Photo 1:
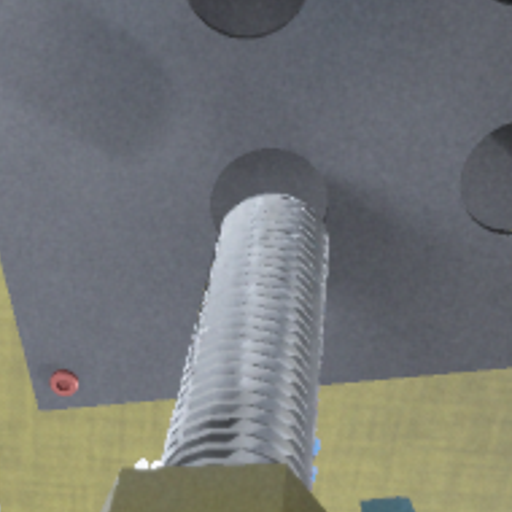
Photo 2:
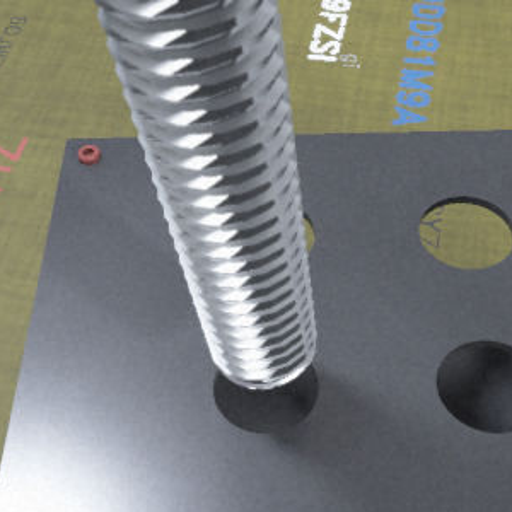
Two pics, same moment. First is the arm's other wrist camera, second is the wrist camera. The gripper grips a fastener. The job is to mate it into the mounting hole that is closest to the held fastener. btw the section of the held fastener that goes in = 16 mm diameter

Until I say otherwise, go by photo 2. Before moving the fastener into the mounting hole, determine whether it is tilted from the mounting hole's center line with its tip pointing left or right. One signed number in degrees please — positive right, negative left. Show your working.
Tip at (264, 347)
50 mm back along its center line: (196, 36)
If it were straight, that would be at (247, 40)
The difference has a component of 51.6 px left
At about 11.04 px/mm, that's 51.6 / 11.04 = 4.7 mm
Its tail end leans asin(4.7 / 50) = 5° that way, so its tip points right
Final answer: 5
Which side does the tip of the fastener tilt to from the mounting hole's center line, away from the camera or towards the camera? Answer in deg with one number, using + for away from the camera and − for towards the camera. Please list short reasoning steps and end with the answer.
If it were straight, the fastener would be seen about 33° from end-on
It's seen about 35° from end-on
Its tail end leans 35 - 33 = 2° away from the camera, so its tip points towards the camera
Final answer: -2
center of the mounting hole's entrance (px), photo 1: (269, 205)
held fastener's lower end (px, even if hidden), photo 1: (273, 243)
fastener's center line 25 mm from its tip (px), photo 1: (258, 332)
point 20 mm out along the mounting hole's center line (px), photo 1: (272, 268)
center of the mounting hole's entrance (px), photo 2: (265, 386)
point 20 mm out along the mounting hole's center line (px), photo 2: (261, 314)
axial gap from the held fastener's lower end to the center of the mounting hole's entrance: 12.1 mm
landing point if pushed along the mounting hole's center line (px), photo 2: (267, 387)
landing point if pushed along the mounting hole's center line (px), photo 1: (271, 207)
